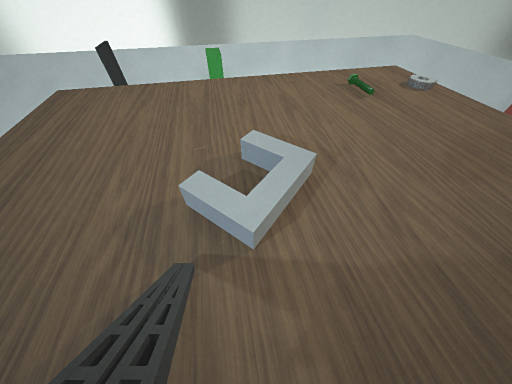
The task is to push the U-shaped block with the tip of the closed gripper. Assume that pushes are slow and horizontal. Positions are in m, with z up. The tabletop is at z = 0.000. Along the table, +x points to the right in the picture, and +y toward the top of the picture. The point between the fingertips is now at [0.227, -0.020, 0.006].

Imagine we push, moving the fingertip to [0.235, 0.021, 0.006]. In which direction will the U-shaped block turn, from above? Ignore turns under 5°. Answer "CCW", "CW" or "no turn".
CW

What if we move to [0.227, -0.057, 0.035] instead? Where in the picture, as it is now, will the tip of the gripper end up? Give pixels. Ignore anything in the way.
[124, 356]
